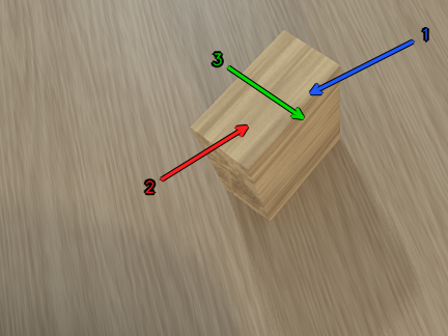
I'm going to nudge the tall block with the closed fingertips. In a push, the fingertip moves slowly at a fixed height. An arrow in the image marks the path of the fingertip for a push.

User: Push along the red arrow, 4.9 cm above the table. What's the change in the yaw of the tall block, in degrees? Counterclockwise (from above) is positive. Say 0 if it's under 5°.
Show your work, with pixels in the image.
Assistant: The push goes from (162, 179) to (246, 127).
In the image, it goes mostly right.
The center of mass is at (276, 133). Projected to the push's height, it's at (271, 111).
The push's line passes through the center of mass.
Pushing right, through the center of mass, slides it with almost no turn.
Answer: 0
